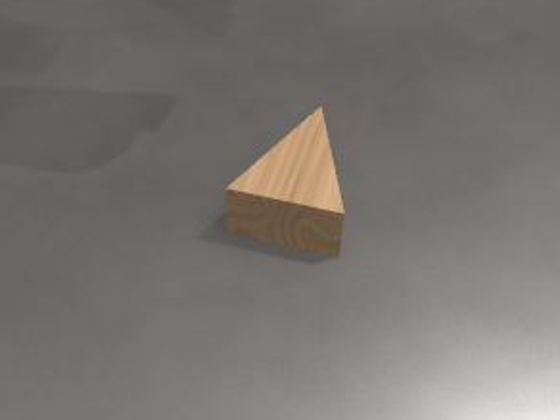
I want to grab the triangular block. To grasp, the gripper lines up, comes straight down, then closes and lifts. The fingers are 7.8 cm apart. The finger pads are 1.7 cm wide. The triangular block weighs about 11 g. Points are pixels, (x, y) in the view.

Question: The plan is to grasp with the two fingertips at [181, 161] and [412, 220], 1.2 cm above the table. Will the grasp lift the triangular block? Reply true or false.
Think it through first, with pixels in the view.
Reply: Way in: clear.
The fingers overlap it by 0.8 cm from their tips.
Width at the pads: 3.2 cm
Once gripped, the pads press on it about 20° from head-on.
Weight: about 11 g
Center of mass: [296, 189], 0.3 cm horizontally from the middle of where it's gripped
The pads can hold that.
Answer: true
